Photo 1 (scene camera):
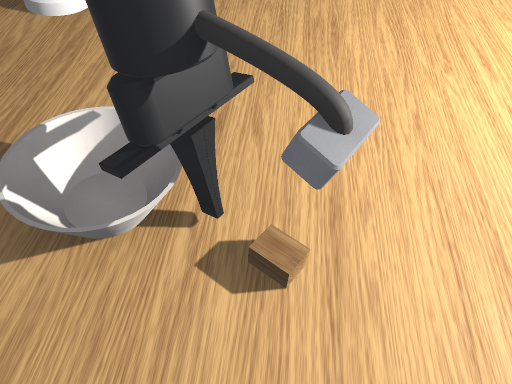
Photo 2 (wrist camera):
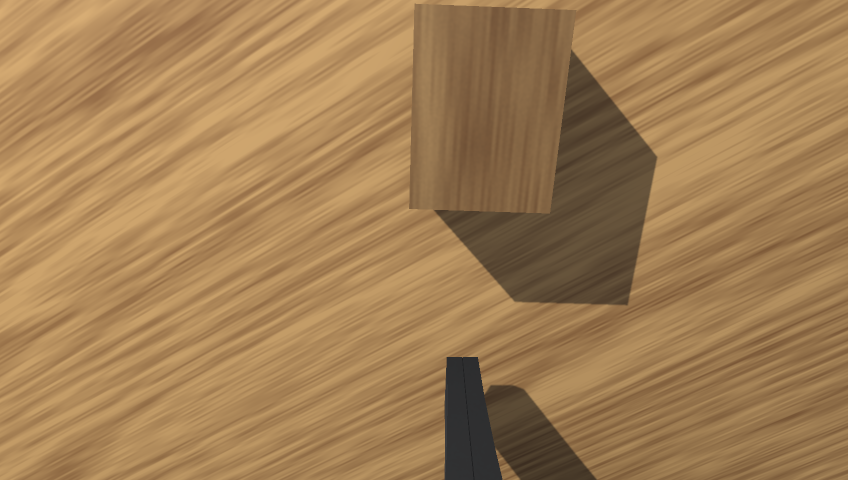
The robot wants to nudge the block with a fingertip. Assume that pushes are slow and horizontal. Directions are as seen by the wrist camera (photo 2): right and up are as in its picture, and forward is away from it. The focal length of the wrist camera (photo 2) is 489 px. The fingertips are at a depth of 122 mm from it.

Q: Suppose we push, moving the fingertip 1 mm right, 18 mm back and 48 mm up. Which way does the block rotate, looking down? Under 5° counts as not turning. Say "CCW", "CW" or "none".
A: none

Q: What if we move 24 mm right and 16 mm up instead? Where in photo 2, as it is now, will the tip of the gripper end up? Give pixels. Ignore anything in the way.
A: (557, 312)

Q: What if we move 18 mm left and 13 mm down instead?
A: (389, 430)

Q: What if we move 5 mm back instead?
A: (461, 385)
